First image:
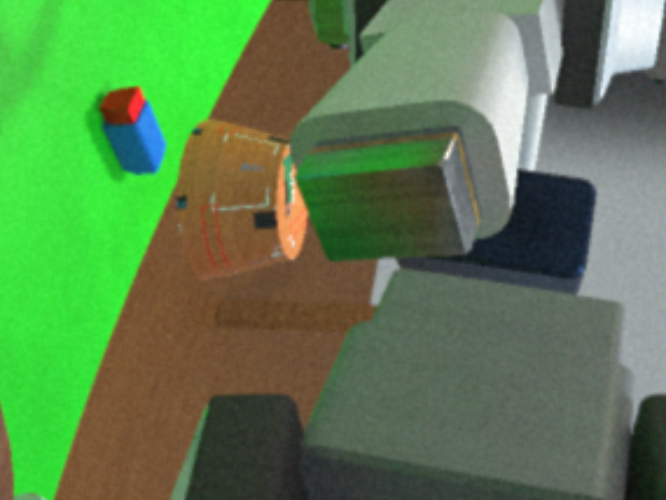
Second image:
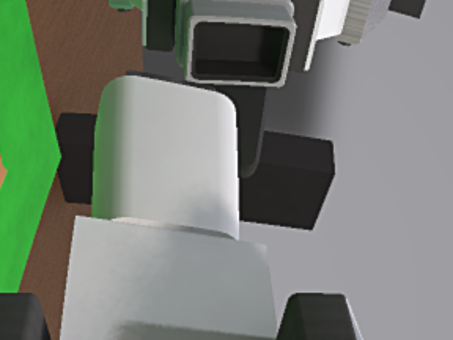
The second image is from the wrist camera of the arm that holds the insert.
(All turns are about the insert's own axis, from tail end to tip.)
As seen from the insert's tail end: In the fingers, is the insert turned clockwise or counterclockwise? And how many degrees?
Clockwise, 13 deg
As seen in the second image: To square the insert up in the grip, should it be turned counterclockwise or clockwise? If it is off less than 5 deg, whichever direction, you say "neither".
Counterclockwise
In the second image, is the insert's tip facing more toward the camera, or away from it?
Away
